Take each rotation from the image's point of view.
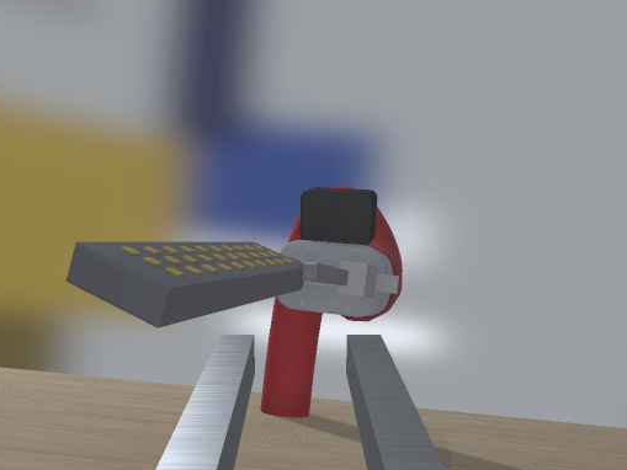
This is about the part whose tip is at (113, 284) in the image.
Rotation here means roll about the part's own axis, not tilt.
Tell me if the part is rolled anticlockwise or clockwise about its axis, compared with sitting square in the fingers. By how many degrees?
18° clockwise
